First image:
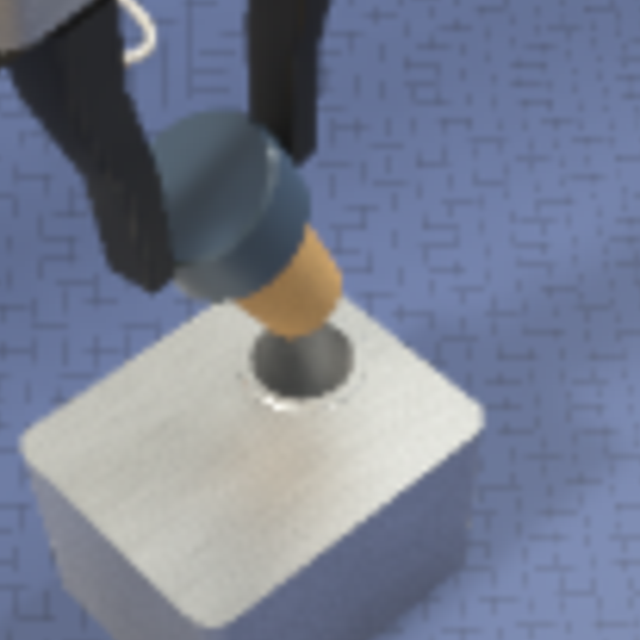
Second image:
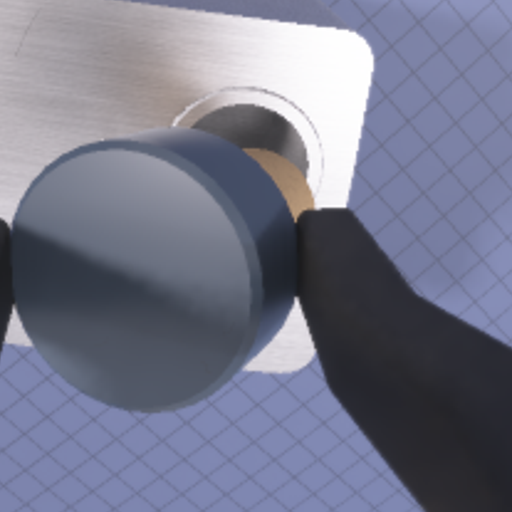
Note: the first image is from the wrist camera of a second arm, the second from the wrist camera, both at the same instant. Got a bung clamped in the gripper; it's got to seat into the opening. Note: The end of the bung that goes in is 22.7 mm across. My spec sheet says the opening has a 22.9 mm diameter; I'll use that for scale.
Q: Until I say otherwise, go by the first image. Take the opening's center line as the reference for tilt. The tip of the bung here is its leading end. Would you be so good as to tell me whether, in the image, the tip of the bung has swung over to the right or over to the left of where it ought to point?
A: It has swung 24° over to the right.
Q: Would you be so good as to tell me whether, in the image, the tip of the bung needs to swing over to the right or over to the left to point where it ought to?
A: It needs to swing 24° over to the left.
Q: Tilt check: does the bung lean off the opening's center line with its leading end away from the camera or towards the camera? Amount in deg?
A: 13 deg away
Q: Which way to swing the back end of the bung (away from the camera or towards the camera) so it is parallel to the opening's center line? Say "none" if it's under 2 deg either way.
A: away
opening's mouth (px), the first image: [302, 358]
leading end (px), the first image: [299, 294]
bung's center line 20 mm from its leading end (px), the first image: [255, 248]
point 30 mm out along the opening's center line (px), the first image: [298, 258]
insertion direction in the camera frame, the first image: [-0.01, 0.50, 0.87]
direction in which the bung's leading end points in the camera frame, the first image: [0.39, 0.24, 0.89]
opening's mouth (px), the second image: [242, 168]
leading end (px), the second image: [254, 211]
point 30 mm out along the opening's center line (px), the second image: [262, 237]
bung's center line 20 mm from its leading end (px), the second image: [204, 238]
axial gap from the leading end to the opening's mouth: 19.8 mm
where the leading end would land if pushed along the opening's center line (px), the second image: [242, 168]
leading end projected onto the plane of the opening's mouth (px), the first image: [302, 358]
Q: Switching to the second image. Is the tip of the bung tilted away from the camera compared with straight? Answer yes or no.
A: yes
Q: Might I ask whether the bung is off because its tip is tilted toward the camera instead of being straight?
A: No
